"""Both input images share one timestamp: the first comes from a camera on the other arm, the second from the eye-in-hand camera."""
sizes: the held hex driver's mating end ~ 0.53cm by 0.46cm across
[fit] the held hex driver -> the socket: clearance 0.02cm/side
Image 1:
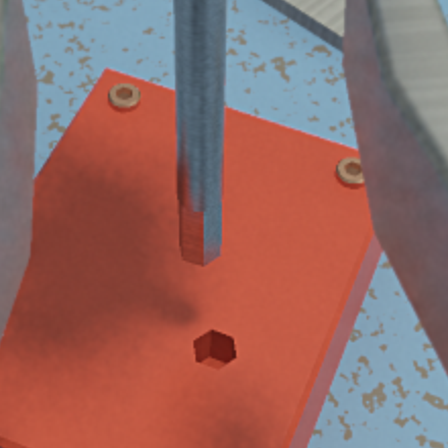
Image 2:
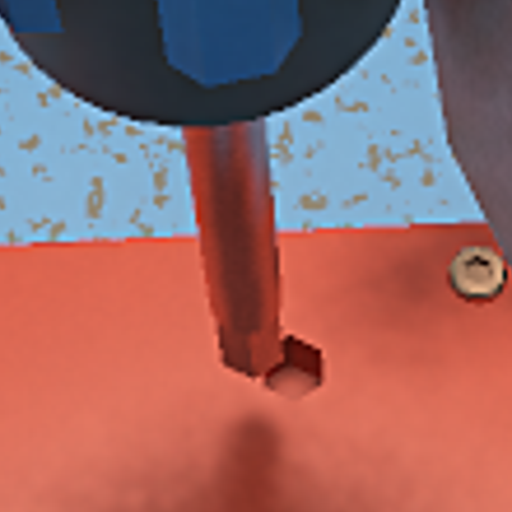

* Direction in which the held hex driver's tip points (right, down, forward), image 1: [0.01, 0.75, 0.67]
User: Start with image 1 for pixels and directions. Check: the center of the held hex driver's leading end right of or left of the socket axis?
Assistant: Left
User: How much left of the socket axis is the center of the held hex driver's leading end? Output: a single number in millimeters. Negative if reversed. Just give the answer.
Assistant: +2.6
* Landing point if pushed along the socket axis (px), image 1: (196, 317)
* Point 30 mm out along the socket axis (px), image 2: (292, 203)
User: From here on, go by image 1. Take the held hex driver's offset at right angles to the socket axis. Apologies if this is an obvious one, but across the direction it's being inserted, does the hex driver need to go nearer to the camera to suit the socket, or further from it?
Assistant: nearer
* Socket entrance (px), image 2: (292, 368)
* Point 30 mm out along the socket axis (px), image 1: (226, 194)
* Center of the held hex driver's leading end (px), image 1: (200, 250)
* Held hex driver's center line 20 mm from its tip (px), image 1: (200, 132)
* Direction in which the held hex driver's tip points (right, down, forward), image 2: [0.07, 0.55, 0.83]
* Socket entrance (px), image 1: (214, 349)
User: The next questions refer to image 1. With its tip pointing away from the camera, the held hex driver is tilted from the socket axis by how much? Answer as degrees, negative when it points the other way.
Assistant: -3
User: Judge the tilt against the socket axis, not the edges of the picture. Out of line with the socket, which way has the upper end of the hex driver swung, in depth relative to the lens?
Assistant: Away from the lens
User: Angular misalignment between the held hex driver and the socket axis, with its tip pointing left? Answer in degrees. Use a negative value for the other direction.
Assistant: -2
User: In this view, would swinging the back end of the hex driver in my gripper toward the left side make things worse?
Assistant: Yes
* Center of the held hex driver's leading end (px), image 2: (251, 347)
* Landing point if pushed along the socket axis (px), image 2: (254, 415)
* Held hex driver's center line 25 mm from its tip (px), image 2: (235, 216)
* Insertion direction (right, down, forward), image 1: [-0.03, 0.71, 0.70]
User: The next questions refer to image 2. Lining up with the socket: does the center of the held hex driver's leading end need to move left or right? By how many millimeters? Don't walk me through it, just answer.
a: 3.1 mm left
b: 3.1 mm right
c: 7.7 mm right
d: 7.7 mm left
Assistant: b
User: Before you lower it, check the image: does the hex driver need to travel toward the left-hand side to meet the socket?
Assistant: No
